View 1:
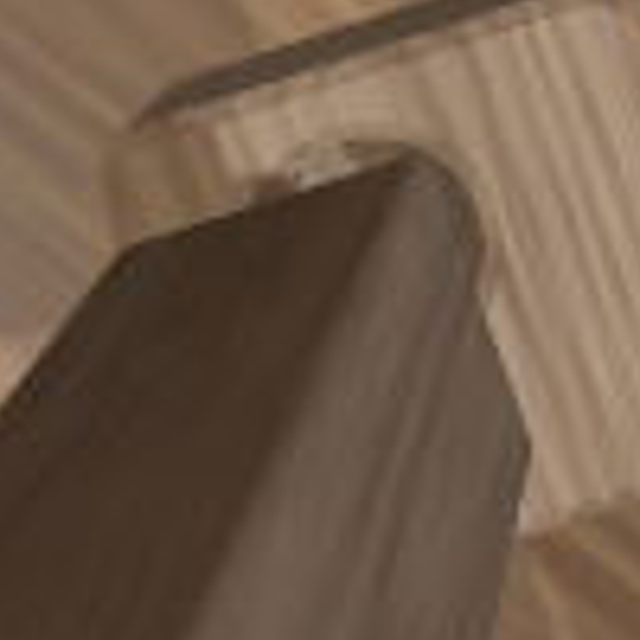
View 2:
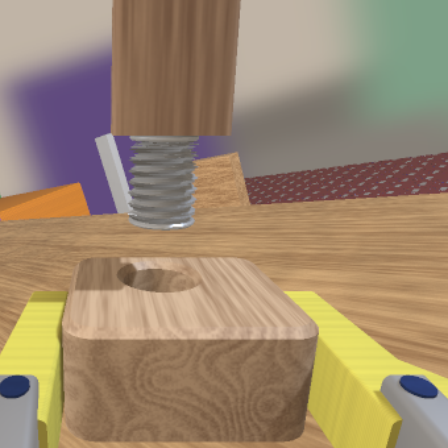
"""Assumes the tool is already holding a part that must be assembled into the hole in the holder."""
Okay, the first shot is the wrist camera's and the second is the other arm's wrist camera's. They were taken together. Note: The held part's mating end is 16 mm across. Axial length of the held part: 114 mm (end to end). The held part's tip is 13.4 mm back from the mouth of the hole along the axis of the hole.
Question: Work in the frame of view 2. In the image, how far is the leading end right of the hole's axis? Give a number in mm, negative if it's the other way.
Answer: 0.0

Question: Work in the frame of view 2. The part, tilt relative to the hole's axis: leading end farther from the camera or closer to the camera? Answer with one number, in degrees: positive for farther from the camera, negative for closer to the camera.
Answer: 0.0

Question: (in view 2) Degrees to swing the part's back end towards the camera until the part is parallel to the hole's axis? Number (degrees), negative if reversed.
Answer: 0.0
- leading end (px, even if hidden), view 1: (356, 289)
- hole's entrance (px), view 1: (375, 248)
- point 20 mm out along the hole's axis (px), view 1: (346, 310)
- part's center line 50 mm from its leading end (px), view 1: (263, 490)
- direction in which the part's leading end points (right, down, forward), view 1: [0.00, -0.29, 0.96]
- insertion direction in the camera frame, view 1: [0.00, -0.29, 0.96]
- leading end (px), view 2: (161, 222)
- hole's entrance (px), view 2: (159, 275)
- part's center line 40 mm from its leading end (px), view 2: (167, 39)
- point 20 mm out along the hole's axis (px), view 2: (162, 194)
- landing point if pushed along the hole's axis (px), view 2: (159, 275)
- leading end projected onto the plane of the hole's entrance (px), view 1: (375, 248)
